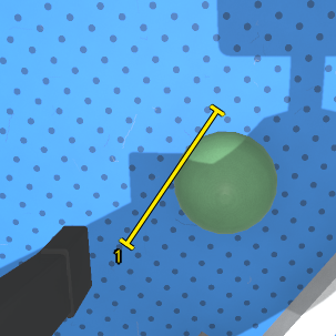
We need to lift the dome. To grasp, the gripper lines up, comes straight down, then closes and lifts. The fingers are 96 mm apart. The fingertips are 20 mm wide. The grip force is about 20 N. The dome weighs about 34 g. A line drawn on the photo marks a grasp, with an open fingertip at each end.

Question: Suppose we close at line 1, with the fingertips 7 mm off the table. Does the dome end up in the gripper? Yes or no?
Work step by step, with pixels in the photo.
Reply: Open fingertips: (126, 244) and (217, 110)
Way in: clear.
The fingers overlap it by 18 mm from their tips.
They only catch its edge, so the first finger pushes it aside.
Answer: No
